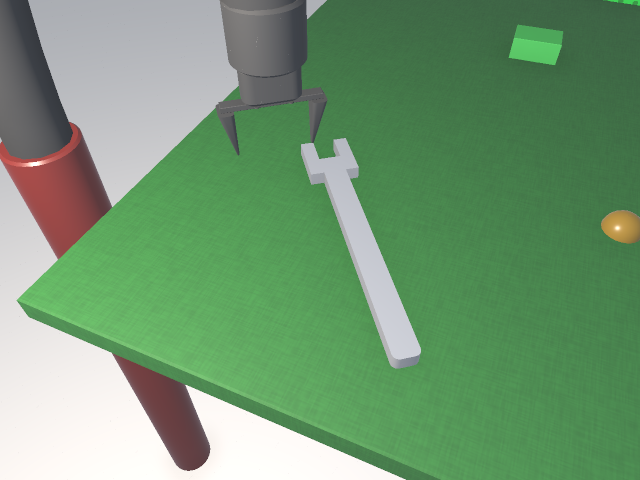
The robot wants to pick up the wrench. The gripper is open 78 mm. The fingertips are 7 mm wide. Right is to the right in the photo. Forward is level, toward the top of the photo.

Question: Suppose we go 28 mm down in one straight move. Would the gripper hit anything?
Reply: Yes
